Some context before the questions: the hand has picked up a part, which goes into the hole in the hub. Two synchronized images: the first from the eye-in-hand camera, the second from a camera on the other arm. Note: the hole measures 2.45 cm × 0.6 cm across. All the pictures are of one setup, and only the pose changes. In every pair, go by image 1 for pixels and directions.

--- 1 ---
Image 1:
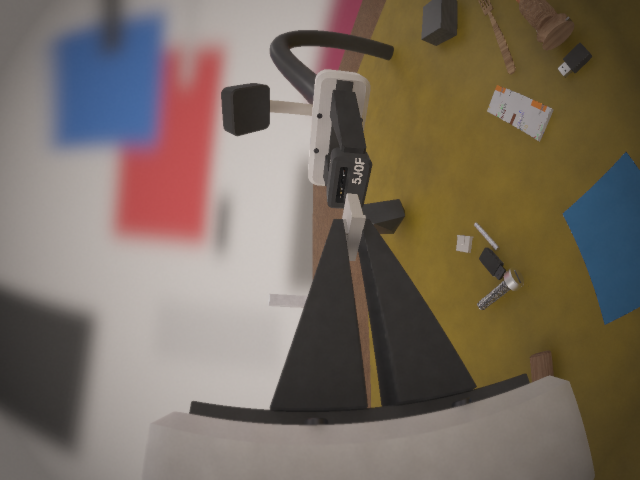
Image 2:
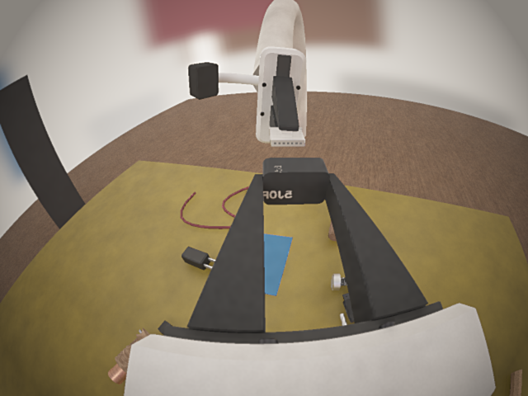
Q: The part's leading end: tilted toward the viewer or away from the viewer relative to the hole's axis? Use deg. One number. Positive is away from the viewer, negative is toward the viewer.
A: 0
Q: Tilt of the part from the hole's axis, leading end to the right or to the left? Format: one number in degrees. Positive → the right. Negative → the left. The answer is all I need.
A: 0
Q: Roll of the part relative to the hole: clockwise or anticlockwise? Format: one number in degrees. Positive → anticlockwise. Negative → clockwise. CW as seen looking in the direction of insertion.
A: 0
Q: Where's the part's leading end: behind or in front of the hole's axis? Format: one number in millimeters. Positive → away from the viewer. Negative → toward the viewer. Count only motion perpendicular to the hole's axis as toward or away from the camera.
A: 0.1
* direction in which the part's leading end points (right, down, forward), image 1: [-0.03, -0.66, 0.75]

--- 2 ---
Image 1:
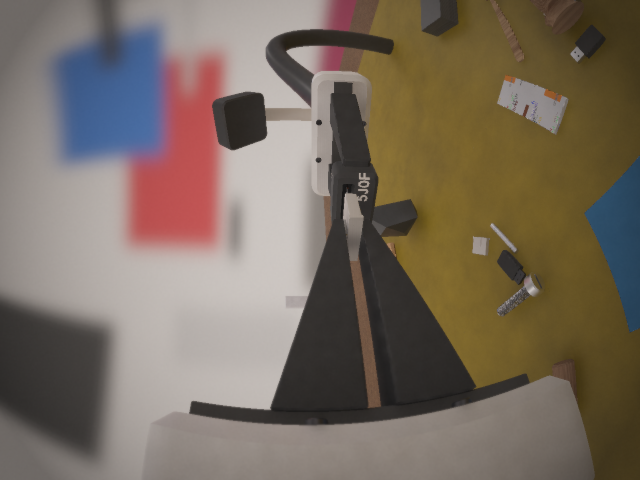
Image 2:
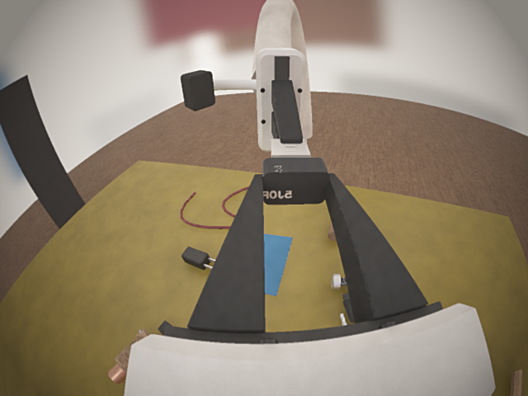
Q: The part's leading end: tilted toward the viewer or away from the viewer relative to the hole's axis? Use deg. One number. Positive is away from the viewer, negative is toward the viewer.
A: 0
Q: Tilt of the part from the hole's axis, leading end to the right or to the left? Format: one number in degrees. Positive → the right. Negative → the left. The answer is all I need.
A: 0
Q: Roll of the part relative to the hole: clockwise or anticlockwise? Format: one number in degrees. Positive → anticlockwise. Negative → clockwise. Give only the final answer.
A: 0
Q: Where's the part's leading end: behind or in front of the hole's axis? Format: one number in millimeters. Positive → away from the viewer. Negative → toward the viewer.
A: 0.0
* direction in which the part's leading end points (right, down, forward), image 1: [-0.02, -0.66, 0.75]

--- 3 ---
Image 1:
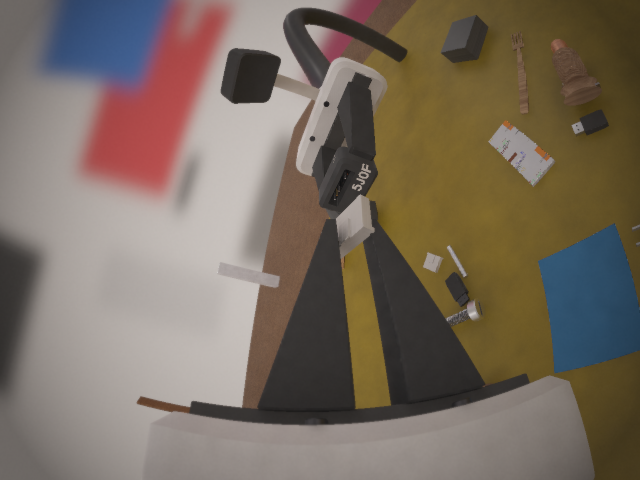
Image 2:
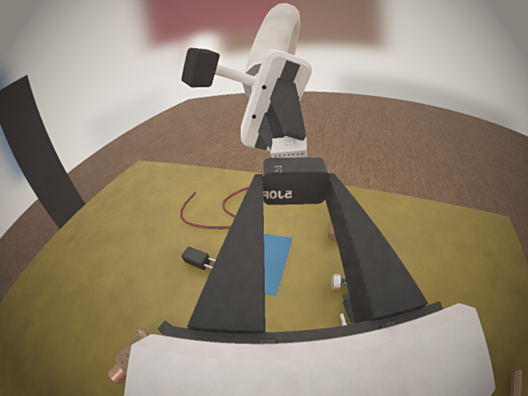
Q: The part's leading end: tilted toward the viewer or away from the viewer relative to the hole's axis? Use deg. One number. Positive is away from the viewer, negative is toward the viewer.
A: -7
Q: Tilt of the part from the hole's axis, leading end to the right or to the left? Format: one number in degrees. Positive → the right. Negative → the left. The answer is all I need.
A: 4
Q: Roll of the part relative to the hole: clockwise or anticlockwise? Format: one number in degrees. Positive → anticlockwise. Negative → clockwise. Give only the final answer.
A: -10
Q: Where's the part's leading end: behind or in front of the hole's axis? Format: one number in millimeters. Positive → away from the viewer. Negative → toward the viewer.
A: 1.2
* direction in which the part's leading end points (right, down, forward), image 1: [0.05, -0.80, 0.60]

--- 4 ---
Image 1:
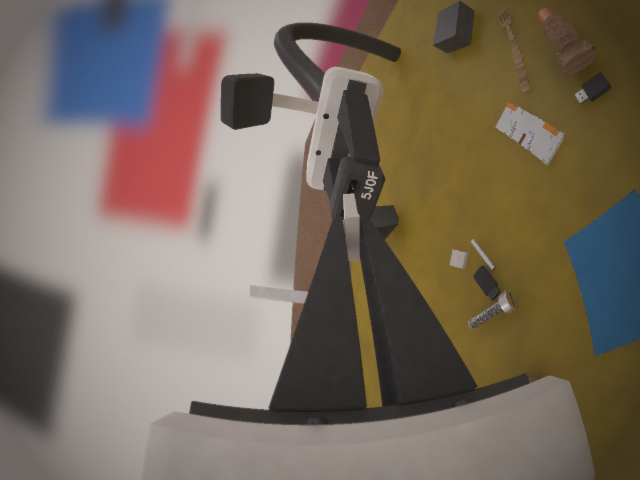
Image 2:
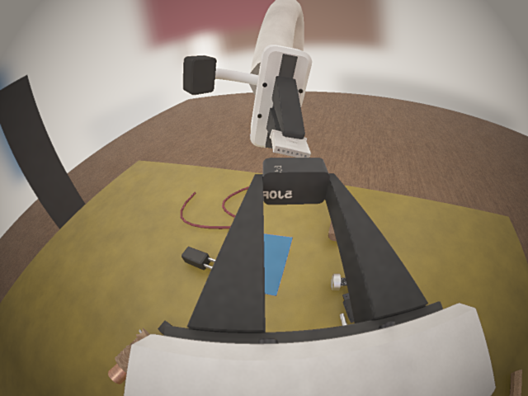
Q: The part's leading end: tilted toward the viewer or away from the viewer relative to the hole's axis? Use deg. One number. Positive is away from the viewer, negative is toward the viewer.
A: 2
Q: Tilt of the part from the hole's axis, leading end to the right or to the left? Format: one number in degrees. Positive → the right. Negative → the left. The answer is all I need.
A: 1
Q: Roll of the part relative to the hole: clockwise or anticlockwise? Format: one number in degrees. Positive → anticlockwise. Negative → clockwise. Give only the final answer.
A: 16
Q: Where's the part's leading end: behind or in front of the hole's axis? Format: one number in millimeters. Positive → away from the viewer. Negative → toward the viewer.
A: 0.2
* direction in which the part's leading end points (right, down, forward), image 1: [0.01, -0.65, 0.76]

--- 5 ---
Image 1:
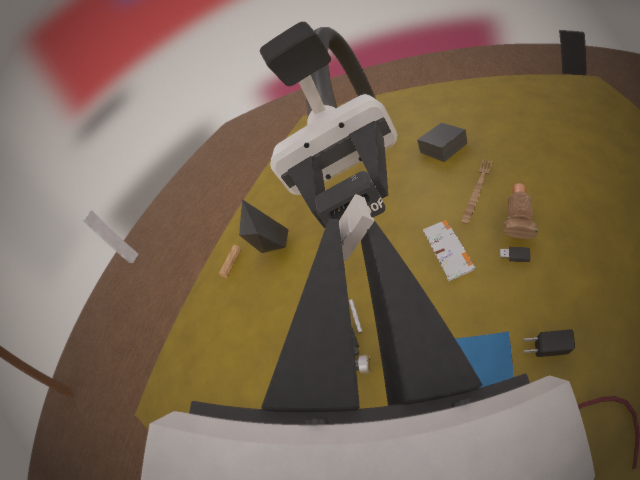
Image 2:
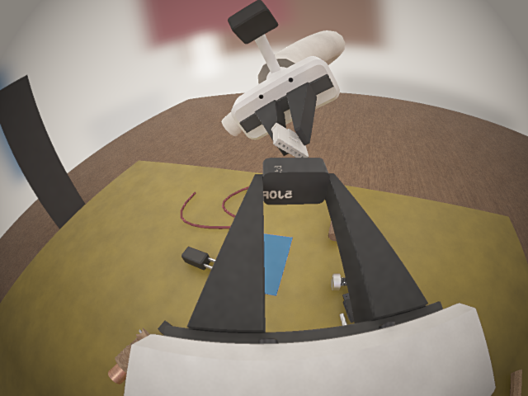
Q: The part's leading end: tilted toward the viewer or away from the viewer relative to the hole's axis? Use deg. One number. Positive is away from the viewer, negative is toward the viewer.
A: 2
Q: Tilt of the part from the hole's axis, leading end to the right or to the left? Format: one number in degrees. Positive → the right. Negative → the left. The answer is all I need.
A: 2
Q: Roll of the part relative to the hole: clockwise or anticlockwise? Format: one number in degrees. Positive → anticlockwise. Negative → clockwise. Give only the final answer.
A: 34
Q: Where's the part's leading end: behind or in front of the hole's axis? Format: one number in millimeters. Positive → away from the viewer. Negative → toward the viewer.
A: -3.6
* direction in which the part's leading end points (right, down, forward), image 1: [-0.03, -0.63, 0.78]
